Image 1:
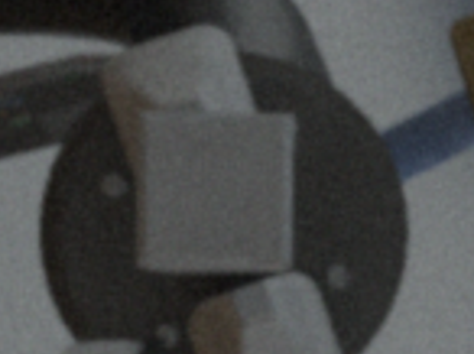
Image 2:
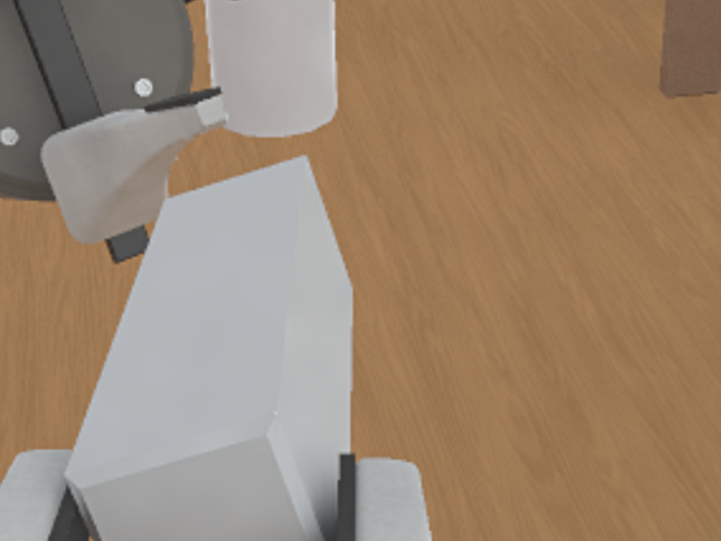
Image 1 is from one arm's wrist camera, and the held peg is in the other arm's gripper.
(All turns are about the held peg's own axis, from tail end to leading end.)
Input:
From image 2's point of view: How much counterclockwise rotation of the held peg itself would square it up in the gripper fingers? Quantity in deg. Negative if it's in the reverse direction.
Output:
-20
